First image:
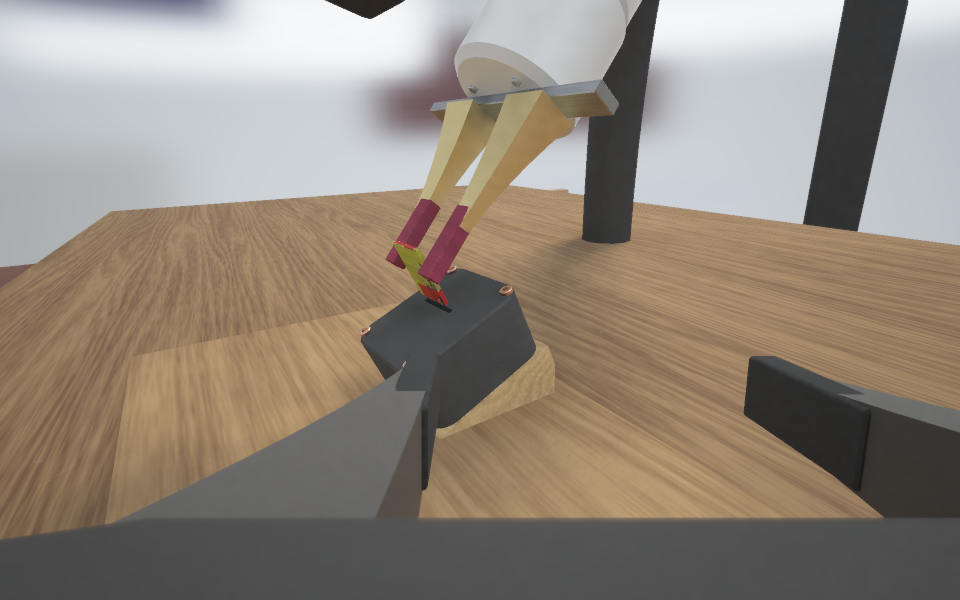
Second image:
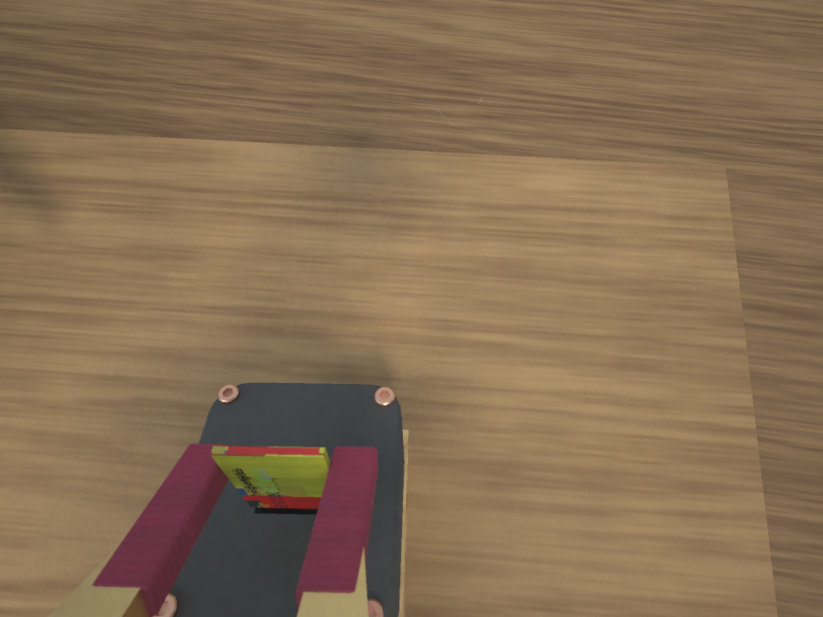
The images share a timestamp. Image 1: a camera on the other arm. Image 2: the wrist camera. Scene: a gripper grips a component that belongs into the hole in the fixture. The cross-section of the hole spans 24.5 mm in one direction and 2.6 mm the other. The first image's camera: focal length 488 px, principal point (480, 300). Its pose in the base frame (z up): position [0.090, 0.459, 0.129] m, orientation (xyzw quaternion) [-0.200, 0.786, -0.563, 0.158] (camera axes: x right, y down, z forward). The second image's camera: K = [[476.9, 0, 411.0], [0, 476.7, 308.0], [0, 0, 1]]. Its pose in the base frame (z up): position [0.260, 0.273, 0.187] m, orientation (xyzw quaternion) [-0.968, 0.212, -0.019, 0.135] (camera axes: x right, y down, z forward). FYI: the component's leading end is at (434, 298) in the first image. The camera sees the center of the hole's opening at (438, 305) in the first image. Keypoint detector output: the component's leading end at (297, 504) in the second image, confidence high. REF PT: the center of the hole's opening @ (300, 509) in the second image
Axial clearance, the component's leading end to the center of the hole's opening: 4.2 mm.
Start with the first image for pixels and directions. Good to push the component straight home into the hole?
Yes. It's lined up and straight, so push it straight in.
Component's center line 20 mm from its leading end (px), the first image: (416, 266)
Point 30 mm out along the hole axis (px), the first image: (412, 255)
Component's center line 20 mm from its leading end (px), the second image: (280, 473)
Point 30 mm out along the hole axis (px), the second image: (274, 467)
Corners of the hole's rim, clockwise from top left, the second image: (256, 503), (346, 505), (345, 515), (254, 513)
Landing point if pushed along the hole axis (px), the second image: (300, 509)
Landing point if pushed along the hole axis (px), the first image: (438, 305)
